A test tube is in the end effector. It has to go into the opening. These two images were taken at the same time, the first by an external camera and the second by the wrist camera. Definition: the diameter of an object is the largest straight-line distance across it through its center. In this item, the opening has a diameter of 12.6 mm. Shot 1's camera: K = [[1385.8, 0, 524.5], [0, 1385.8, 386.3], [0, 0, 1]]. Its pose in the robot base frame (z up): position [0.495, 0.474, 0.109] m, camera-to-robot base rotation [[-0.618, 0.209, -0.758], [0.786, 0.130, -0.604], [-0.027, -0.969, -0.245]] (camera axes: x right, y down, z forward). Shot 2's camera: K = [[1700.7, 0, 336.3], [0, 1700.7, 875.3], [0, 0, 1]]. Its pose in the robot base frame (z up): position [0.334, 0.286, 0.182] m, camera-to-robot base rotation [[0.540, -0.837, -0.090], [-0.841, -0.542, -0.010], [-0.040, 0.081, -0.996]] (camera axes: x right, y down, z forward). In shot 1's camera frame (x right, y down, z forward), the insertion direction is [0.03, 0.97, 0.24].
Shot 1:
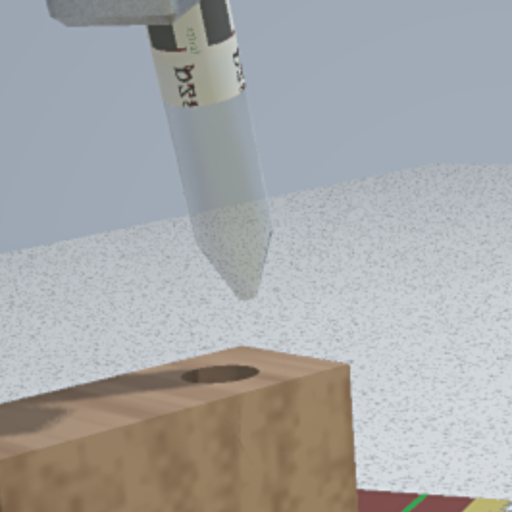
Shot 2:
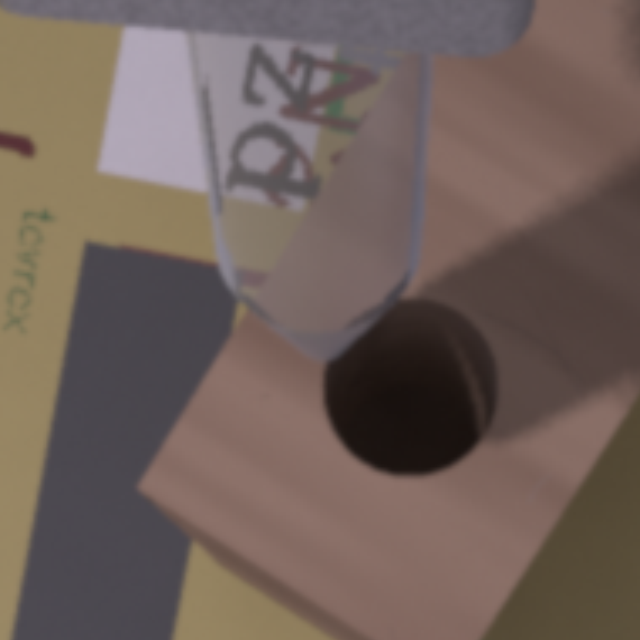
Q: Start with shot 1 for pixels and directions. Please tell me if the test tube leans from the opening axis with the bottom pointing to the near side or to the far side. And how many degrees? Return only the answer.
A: Far side, 17°

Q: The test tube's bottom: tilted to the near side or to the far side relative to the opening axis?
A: Far side

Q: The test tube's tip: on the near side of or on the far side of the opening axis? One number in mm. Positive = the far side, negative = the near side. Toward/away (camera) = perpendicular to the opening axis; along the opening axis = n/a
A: -2

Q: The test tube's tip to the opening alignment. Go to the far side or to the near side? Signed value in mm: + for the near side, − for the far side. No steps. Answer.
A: -2

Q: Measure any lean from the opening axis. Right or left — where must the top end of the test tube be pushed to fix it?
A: It must be pushed to the right.
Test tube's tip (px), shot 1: (247, 296)
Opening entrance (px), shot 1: (220, 374)
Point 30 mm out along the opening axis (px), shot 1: (204, 187)
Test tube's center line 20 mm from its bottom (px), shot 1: (222, 180)
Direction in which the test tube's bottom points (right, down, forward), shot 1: [0.08, 0.84, 0.53]
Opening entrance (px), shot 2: (410, 387)
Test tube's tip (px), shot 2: (322, 340)
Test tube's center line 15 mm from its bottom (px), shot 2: (317, 194)
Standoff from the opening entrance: 13 mm
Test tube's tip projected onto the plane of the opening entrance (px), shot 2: (331, 381)
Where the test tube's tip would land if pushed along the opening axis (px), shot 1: (253, 374)
